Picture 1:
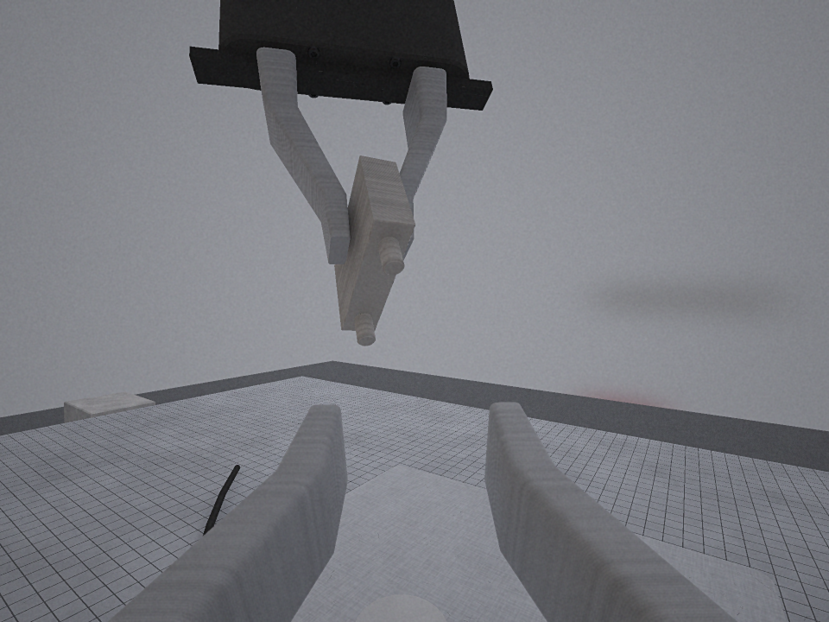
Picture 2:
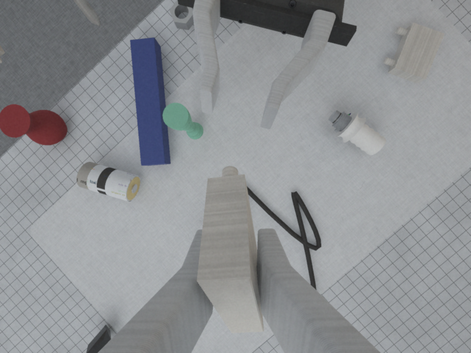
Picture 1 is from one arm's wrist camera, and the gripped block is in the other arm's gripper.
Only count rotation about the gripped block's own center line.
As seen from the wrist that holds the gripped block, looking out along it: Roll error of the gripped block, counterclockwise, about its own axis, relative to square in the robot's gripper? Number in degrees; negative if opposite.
8

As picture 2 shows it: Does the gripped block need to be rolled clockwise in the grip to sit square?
yes

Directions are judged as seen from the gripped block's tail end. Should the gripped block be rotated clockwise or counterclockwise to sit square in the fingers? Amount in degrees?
8 degrees clockwise

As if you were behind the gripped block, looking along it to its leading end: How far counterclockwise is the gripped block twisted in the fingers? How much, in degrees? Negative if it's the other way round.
8
